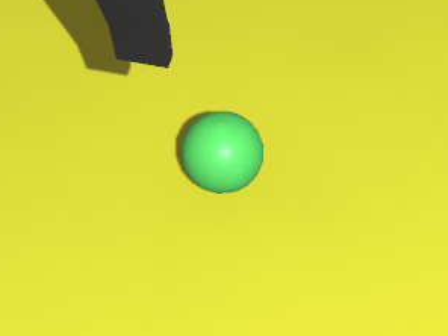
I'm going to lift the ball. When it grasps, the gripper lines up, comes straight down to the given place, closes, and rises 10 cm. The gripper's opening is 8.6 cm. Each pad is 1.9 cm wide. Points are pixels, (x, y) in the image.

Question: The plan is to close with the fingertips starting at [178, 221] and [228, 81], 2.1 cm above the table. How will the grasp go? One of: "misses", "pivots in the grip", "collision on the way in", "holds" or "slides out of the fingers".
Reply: holds
